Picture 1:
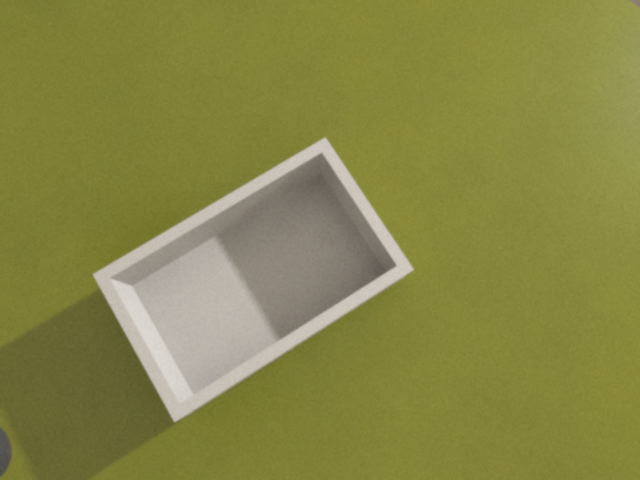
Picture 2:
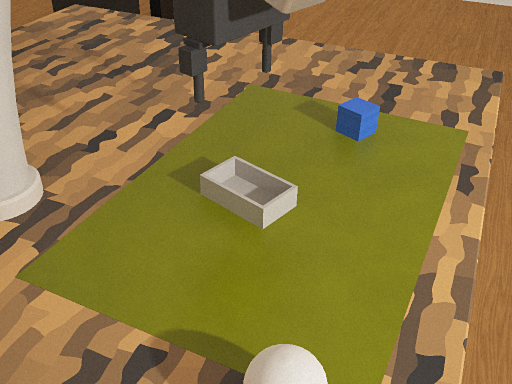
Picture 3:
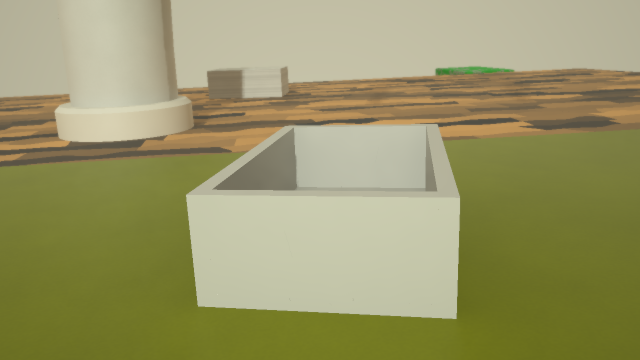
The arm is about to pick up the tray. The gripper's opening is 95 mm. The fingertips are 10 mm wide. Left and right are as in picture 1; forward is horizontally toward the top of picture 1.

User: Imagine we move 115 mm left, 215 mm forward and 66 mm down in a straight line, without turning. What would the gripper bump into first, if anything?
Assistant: Nothing
